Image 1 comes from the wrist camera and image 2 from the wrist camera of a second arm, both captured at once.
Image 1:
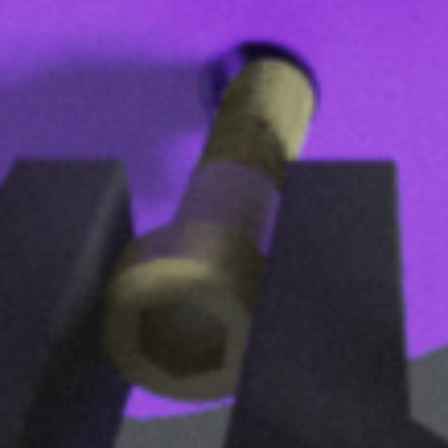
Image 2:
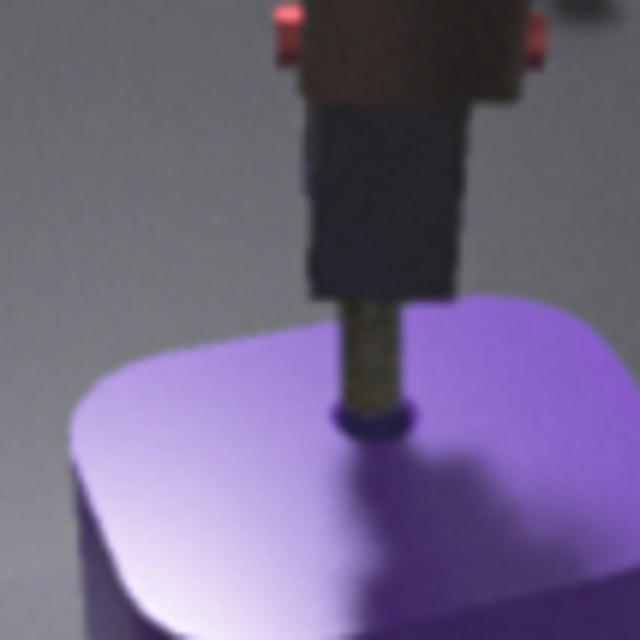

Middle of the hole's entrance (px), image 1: (259, 91)
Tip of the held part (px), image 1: (271, 98)
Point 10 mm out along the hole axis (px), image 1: (237, 164)
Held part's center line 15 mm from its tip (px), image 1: (229, 210)
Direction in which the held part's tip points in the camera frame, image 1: [0.03, -0.52, 0.85]
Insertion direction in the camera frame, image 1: [0.00, -0.53, 0.85]
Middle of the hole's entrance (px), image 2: (374, 415)
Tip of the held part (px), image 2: (371, 395)
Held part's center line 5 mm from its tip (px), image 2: (370, 351)
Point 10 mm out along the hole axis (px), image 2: (375, 325)
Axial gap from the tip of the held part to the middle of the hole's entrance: 1.6 mm
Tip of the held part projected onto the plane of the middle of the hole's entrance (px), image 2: (371, 408)
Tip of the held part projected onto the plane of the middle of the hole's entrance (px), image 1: (274, 87)
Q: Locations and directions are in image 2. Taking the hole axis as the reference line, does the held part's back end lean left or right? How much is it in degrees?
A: 1° left
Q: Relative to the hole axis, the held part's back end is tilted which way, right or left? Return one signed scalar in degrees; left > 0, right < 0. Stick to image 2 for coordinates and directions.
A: 1
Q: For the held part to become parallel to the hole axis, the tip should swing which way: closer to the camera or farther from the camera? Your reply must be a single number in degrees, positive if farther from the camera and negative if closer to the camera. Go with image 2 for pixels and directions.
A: -2
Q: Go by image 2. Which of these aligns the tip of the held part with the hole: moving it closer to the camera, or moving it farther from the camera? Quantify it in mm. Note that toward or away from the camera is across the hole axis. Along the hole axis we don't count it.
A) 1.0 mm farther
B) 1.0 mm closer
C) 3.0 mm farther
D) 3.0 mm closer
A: B
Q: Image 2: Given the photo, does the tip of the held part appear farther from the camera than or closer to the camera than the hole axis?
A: Farther
